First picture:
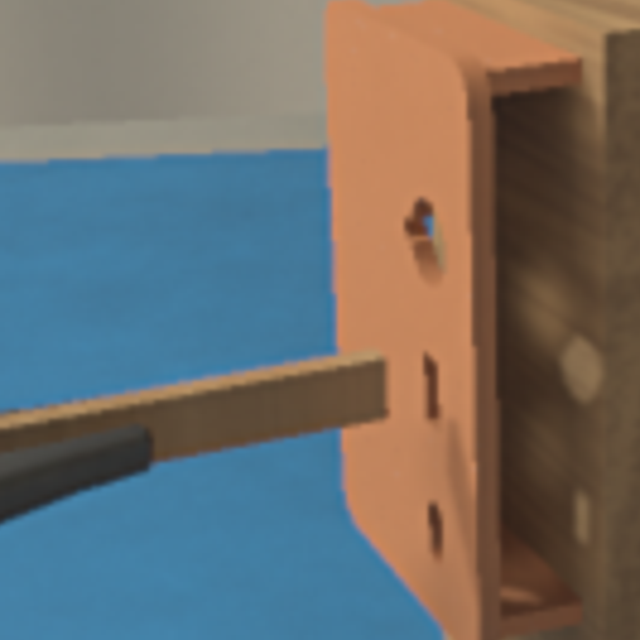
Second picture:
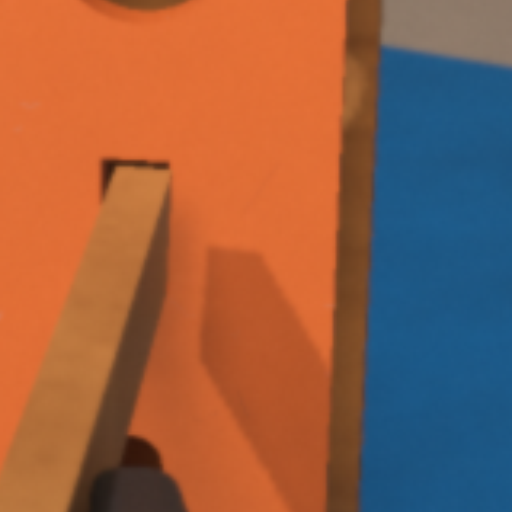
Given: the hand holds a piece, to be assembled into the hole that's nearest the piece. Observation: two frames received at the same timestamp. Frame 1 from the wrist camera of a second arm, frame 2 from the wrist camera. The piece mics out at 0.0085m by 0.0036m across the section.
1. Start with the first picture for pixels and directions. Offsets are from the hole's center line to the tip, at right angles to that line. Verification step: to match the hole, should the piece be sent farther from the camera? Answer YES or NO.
YES
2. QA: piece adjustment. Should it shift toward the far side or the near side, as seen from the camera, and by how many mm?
Far side, 2.6 mm
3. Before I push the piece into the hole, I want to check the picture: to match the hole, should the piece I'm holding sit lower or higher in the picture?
lower
